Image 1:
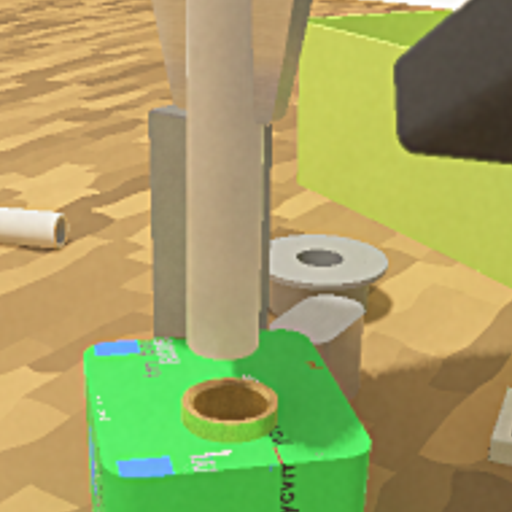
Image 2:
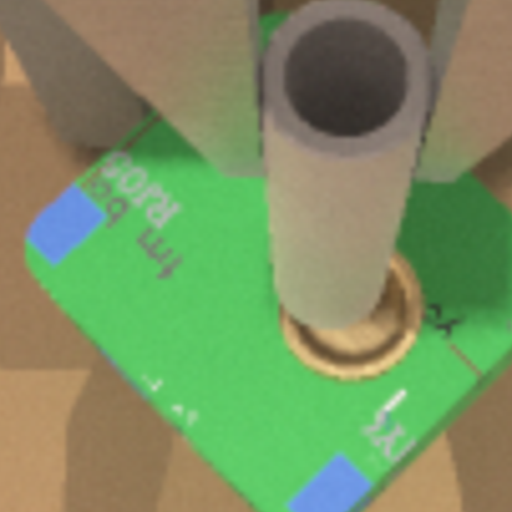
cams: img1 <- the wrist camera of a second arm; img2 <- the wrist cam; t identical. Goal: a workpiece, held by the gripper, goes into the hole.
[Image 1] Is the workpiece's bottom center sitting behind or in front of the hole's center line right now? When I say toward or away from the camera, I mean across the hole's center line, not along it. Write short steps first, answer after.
Image 1: bottom at (223, 343), hole at (230, 399)
Image 2: bottom at (329, 275), hole at (350, 305)
Let g be the gap along the axis, d the offset away from image 1's camera, and s the offset to the right in image 1
s ≈ -1.6 mm
In image 1 it looks 11.3 mm out along the axis: 0.88 g + 0.48 d = 11.3
In image 2 it looks 3.7 mm out along the axis: 0.22 g + 0.79 d + 0.57 s = 3.7
Solving: g = 11.4 mm, d = 2.7 mm
Final answer: behind
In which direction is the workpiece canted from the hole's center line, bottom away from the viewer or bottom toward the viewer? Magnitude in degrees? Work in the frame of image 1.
2° away
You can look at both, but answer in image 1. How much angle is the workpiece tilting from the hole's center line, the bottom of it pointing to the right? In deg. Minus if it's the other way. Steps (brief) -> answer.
Bottom at (223, 343)
50 mm back along its center line: (225, 99)
If it were straight, that would be at (223, 97)
The difference has a component of 2.6 px to the right
At about 5.47 px/mm, that's 2.6 / 5.47 = 0.5 mm
Its tail end leans asin(0.5 / 50) = 1° that way, so its bottom points to the left
Final answer: -1
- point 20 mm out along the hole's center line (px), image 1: (231, 309)
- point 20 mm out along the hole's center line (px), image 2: (352, 269)
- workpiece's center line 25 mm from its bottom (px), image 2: (333, 225)
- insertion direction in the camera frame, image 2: [0.02, 0.24, 0.97]
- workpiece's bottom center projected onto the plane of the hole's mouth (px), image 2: (329, 295)
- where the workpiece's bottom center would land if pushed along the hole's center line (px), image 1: (222, 393)
